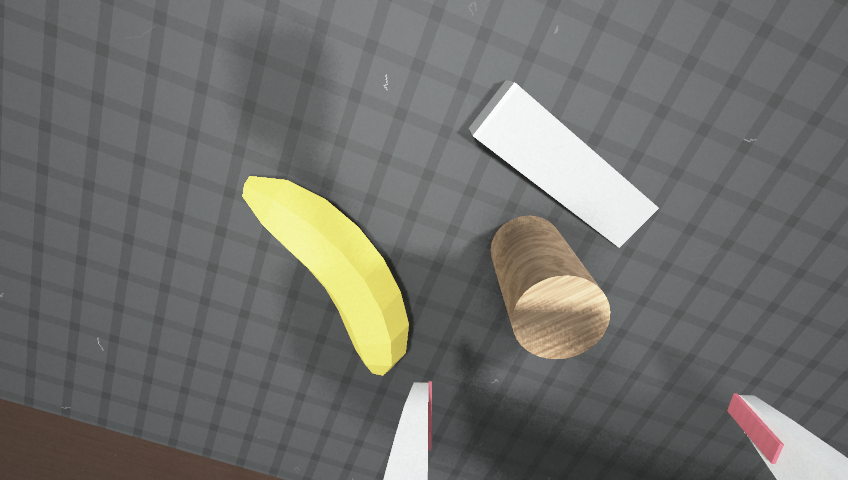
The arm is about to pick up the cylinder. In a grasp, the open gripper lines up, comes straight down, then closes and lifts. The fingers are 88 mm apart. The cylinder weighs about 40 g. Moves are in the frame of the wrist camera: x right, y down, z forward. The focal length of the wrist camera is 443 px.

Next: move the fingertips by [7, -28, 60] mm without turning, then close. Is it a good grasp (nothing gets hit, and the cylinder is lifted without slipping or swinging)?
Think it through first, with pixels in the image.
Open fingertips: [446, 279] and [650, 287]
Their height above the table: 37 mm
Way in: clear.
The fingers overlap it by 29 mm from their tips.
Width at the pads: 35 mm
Once gripped, the pads press on it head-on.
Weight: about 40 g
Center of mass: [540, 278], 1 mm horizontally from the middle of where it's gripped
The pads can hold that.
Answer: Yes.

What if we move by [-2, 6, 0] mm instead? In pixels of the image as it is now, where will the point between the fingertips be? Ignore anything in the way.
[573, 416]

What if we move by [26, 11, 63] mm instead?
[589, 370]

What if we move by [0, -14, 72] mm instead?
[524, 310]

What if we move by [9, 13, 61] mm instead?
[551, 375]

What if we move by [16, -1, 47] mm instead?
[578, 353]

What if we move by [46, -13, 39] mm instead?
[664, 326]

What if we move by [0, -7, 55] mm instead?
[534, 332]
